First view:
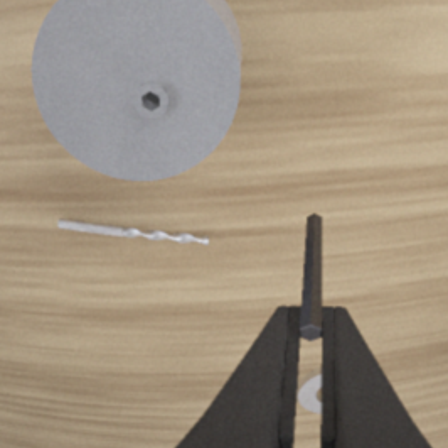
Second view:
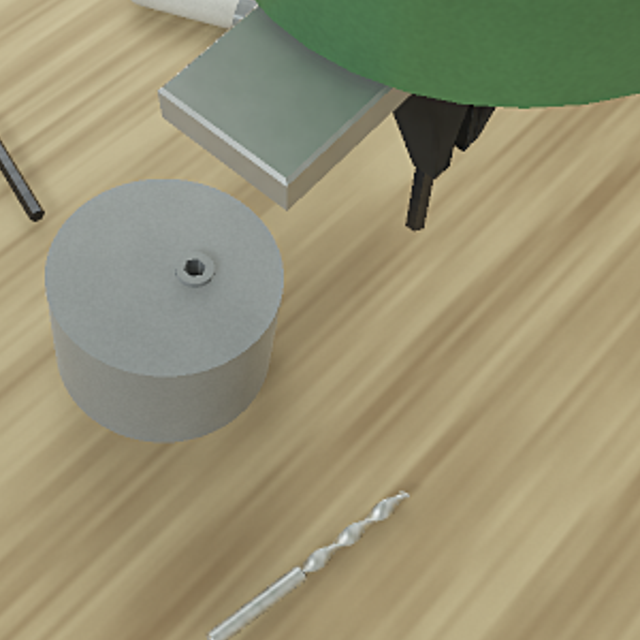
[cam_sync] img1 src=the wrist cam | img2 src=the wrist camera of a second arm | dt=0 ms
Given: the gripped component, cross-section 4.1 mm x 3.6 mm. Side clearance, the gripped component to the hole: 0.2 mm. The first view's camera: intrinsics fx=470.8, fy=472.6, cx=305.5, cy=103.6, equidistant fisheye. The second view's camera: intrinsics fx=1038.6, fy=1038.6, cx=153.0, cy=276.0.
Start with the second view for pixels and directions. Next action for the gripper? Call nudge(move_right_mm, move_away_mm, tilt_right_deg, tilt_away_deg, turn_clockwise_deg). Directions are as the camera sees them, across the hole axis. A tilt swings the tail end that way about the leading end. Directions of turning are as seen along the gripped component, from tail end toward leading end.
nudge(-40.6, -15.1, 5, 7, 2)
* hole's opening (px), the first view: (150,101)
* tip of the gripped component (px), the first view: (314,220)
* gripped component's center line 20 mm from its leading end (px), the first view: (312,276)
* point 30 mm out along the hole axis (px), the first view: (115,161)
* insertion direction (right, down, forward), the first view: [-0.12, -0.32, 0.94]
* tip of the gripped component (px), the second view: (415,223)
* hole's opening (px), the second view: (194,267)
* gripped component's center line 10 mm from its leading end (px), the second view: (420,195)
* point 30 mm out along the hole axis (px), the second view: (200,170)
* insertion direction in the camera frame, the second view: [0.00, 0.56, 0.83]
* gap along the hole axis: 0.0081 m
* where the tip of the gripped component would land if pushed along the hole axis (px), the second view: (406,247)
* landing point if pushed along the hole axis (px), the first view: (309,201)

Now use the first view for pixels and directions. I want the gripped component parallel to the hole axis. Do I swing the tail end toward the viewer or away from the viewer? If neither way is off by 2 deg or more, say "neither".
neither
